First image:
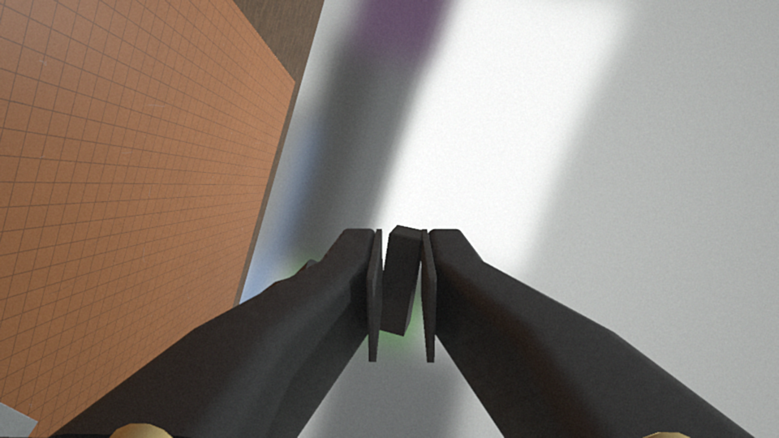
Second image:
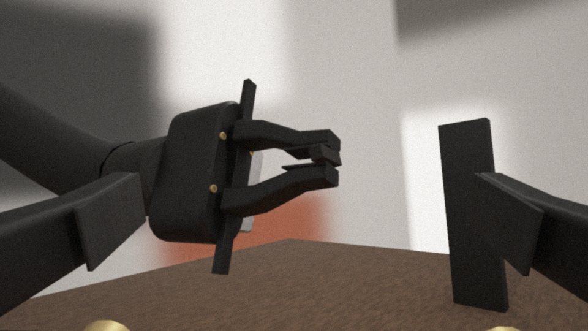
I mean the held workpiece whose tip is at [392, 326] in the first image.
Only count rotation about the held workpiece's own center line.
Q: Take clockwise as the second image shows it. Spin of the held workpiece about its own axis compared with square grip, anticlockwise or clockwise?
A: Anticlockwise

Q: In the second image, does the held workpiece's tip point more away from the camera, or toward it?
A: Toward

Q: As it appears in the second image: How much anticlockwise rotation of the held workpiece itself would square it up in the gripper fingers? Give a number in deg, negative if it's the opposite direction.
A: -13

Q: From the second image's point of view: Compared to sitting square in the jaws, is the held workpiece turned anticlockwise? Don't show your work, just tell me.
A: Yes
